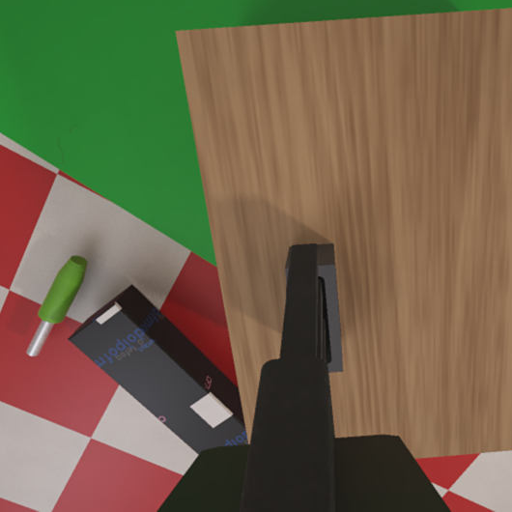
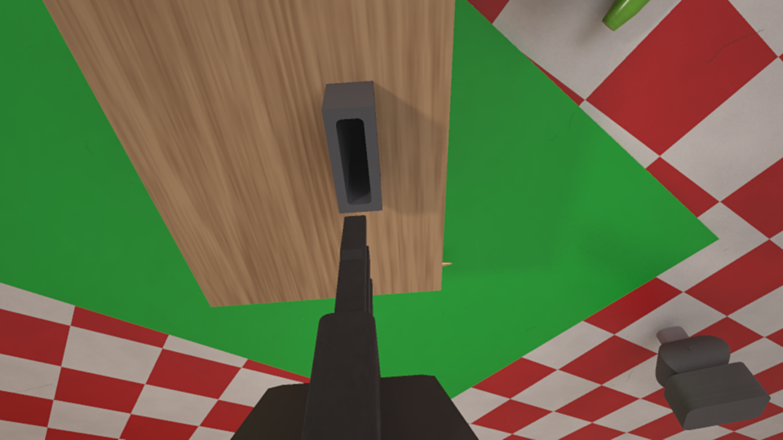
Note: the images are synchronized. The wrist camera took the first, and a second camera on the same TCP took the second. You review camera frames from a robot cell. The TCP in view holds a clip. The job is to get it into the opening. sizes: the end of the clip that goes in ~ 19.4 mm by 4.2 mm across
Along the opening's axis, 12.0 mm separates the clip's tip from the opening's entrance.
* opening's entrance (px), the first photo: x=315, y=322
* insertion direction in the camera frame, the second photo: [-0.05, -0.64, 0.76]
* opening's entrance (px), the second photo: x=355, y=165
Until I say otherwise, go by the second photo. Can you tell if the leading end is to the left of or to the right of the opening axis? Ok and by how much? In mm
1.2 mm right
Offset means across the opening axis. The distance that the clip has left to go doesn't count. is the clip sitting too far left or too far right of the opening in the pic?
too far right
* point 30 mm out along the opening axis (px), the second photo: x=351, y=274
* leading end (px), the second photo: x=359, y=252
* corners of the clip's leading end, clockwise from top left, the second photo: x=343, y=216, x=365, y=214, x=372, y=285, x=353, y=286
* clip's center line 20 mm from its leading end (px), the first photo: x=306, y=372
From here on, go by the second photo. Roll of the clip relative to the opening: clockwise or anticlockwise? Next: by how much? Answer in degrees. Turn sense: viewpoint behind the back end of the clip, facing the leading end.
0°
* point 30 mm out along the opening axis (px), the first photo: x=310, y=423
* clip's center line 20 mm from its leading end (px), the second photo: x=356, y=324
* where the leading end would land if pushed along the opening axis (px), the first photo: x=311, y=261
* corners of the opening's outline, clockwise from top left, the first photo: x=297, y=277, x=324, y=275, x=332, y=363, x=307, y=365
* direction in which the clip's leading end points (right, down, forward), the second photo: [-0.05, -0.51, 0.86]
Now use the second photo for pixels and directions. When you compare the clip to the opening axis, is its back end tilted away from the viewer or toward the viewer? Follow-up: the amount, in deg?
10° toward
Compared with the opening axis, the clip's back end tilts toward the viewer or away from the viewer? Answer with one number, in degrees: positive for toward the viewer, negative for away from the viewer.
10
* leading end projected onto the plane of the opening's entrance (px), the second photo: x=359, y=215
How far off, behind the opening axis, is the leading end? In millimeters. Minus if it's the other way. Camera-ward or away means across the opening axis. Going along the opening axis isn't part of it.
13.4
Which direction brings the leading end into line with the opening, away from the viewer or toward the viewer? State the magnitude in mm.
13.4 mm toward
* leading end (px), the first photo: x=309, y=288
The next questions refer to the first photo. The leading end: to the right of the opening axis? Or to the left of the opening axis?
left
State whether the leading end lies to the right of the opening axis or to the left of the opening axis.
left
